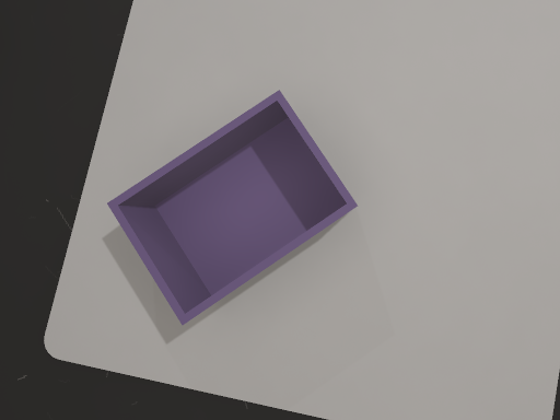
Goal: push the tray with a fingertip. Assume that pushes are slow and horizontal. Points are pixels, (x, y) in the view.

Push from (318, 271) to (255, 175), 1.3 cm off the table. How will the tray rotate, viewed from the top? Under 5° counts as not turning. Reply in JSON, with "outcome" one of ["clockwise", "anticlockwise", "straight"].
{"outcome": "anticlockwise"}
